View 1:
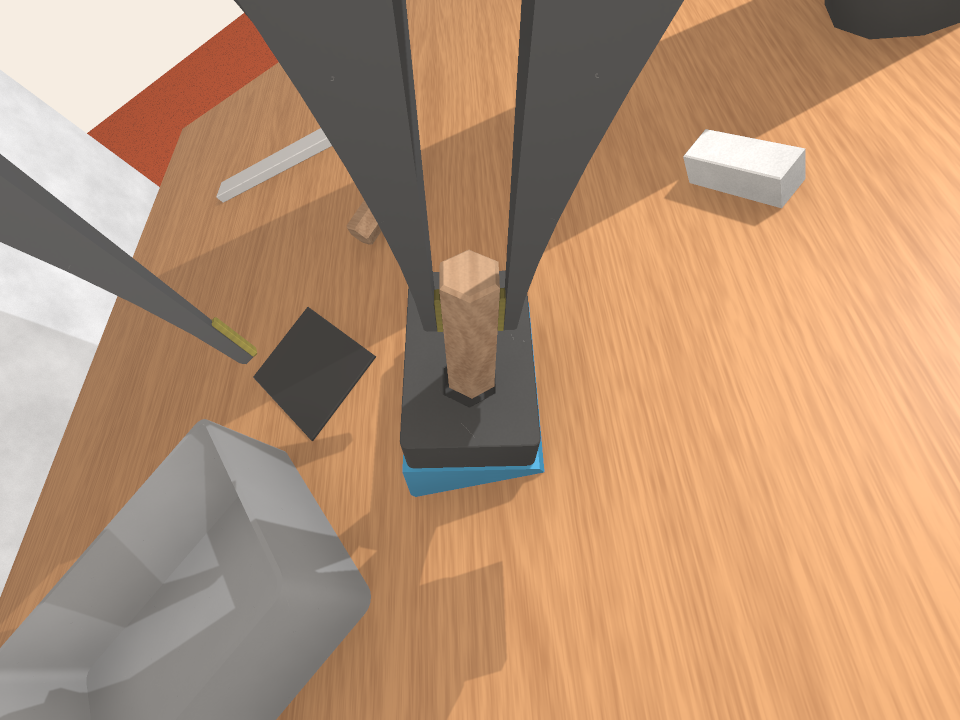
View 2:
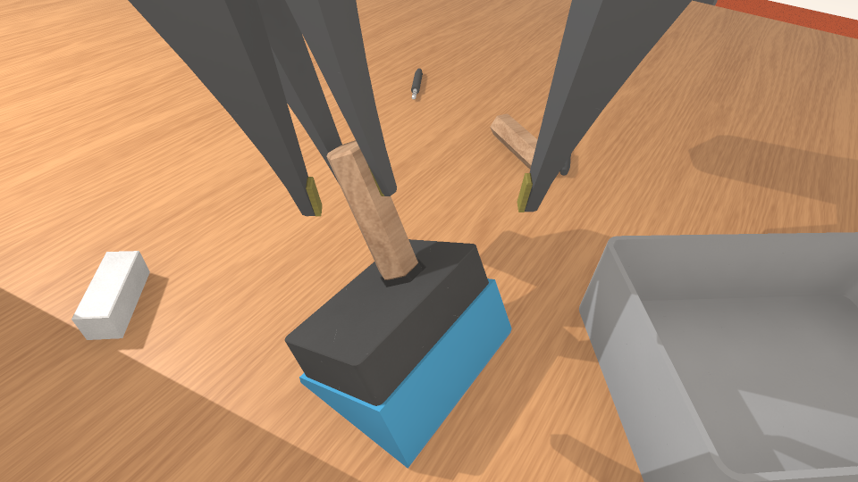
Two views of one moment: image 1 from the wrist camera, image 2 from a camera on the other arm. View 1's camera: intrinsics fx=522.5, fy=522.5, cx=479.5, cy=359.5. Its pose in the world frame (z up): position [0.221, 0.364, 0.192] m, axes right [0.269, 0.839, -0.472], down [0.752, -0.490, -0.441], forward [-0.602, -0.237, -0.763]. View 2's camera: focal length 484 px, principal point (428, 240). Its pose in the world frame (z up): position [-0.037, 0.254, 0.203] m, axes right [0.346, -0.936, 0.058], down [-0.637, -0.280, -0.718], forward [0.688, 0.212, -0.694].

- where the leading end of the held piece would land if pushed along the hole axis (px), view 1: (471, 379)

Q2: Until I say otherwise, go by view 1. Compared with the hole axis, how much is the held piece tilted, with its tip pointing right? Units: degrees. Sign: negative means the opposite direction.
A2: 0
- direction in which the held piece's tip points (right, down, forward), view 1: [0.00, 0.51, 0.86]
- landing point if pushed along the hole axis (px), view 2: (400, 272)
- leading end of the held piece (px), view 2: (399, 269)
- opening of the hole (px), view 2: (402, 272)
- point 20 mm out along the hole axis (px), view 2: (386, 235)
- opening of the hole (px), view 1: (469, 380)
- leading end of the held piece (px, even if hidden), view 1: (471, 377)
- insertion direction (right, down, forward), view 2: [0.33, 0.84, 0.42]
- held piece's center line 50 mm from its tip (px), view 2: (356, 171)
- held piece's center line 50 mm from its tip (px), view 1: (469, 296)
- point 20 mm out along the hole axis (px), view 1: (468, 352)
